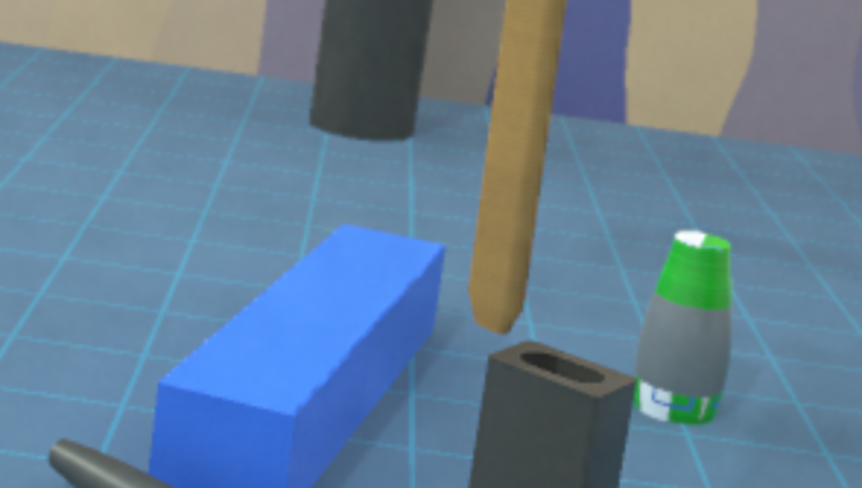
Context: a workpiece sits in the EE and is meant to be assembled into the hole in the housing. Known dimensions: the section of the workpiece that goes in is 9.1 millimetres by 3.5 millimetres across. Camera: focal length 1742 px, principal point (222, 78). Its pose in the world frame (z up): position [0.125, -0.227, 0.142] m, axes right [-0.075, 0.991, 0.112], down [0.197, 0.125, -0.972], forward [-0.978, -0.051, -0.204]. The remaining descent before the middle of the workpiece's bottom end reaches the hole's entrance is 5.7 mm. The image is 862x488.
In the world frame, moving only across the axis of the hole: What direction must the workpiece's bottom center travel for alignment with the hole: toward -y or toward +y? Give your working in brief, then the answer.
Move to the right ≈ 9.7 mm, along [0.15, 0.99, 0.00]
Move further from the camera ≈ 5.8 mm, along [-0.99, 0.15, 0.00]
y: 9.7 × 0.99 + 5.8 × 0.15 = 10.5 mm
So: +y
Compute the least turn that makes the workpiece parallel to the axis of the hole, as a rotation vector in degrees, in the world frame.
[-1, 1, 0]
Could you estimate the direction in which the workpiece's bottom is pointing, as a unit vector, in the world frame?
[0.01, 0.01, -1.00]
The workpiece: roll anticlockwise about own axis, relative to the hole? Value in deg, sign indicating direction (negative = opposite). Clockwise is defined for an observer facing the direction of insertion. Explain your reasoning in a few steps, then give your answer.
Across its bottom, its midline runs from (485, 328) to (497, 326)
Matched to the hole, that would run from (487, 328) to (496, 325)
So it's rolled about 16° clockwise
So: -16
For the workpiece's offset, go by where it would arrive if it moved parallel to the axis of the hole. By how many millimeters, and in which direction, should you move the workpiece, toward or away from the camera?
5.8 mm away from the camera
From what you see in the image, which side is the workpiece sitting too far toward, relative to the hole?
The left
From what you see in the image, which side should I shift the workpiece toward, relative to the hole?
The right
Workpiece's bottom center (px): (491, 327)
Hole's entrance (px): (562, 367)
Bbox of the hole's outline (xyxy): [520, 351, 604, 383]
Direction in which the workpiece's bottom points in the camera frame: [-0.10, 0.98, 0.19]
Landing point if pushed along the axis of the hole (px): (485, 368)
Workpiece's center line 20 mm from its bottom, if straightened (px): (514, 179)
